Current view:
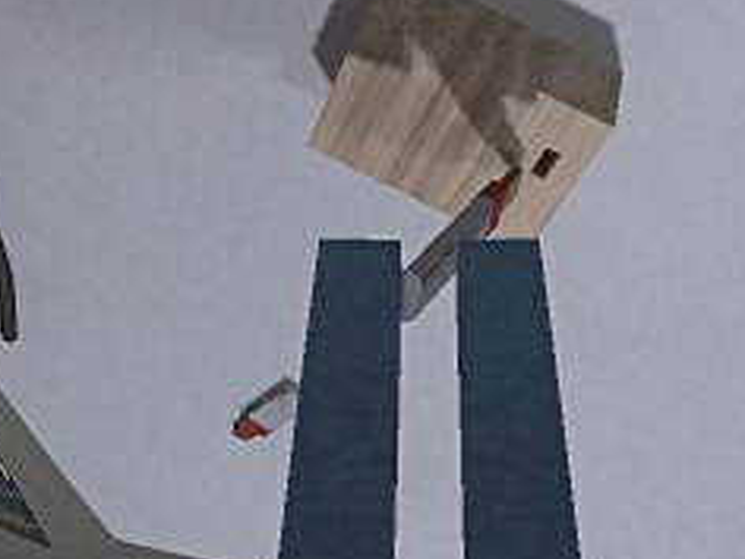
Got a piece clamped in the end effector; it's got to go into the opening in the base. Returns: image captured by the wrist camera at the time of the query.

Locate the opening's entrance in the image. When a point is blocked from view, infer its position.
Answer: [544, 163]

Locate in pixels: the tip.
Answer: [517, 177]

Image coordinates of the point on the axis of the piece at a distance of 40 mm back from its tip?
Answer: [416, 287]

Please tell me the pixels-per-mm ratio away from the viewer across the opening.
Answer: 4.0

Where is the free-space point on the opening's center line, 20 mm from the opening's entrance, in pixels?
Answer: [527, 233]

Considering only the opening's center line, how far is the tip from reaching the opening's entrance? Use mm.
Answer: 3.0 mm

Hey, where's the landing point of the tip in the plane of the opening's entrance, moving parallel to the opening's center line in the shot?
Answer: [520, 167]

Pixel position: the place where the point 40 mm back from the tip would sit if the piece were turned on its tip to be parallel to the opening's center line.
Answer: [473, 331]

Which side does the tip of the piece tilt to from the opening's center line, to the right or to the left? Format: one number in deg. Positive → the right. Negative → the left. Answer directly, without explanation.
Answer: +15

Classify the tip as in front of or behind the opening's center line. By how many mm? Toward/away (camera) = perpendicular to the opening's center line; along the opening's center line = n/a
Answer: Behind, 2.5 mm

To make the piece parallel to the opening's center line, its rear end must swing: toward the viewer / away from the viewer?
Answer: Away

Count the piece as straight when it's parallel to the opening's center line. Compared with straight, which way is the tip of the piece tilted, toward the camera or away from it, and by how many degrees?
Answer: Away from the camera, 7°

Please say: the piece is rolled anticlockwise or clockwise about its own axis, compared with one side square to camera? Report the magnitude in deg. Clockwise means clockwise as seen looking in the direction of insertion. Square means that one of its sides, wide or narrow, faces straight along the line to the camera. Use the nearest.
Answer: Unclear from this view: probably between 11° anticlockwise and 41° anticlockwise. I'd look again from closer, or from another side.

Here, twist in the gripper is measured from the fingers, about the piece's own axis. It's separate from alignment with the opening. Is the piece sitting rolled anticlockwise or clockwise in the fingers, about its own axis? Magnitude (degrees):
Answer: Can't tell exactly from this view: probably between 29° clockwise and 1° anticlockwise. A closer look or another angle would help.

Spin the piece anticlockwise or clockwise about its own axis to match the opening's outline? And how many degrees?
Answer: Can't tell exactly from this view: probably between 30° clockwise and 1° anticlockwise. A closer look or another angle would help.
